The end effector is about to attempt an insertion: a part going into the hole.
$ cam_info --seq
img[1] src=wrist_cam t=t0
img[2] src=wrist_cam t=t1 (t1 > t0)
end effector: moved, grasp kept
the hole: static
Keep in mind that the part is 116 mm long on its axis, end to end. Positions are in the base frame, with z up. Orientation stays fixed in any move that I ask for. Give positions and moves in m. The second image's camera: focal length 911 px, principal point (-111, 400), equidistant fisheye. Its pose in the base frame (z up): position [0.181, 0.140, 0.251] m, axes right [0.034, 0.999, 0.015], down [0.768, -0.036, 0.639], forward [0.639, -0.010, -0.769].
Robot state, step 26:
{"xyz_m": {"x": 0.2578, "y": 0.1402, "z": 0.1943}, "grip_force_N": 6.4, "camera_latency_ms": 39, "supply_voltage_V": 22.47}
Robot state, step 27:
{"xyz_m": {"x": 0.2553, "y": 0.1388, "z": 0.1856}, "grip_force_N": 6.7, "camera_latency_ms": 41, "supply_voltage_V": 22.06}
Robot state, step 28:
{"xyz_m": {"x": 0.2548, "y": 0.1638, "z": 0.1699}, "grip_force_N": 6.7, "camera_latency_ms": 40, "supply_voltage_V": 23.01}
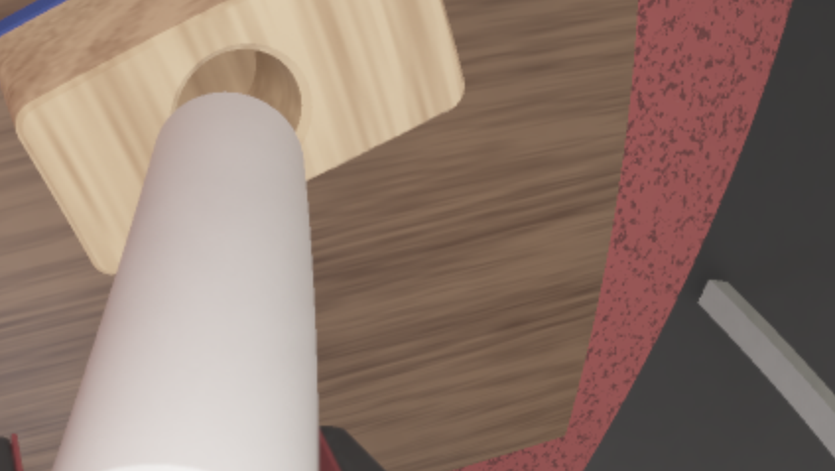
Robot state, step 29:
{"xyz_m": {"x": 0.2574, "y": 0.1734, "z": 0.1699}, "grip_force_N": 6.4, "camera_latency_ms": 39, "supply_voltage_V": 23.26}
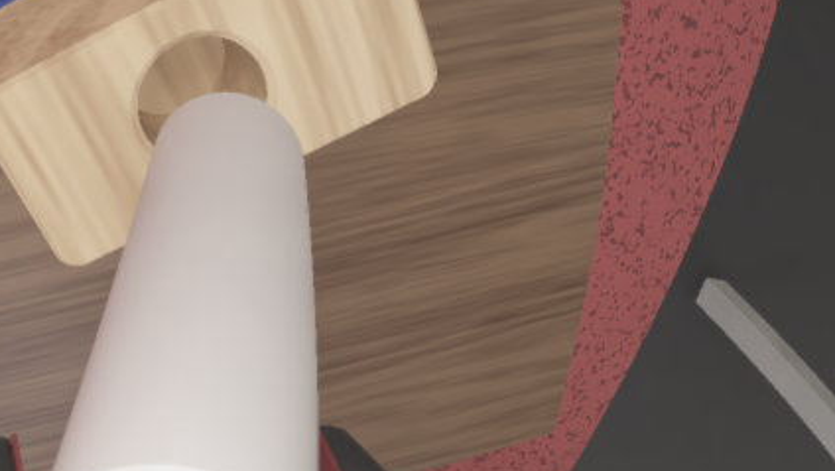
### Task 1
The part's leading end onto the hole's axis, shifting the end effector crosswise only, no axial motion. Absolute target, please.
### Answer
{"x": 0.2544, "y": 0.1760, "z": 0.1699}
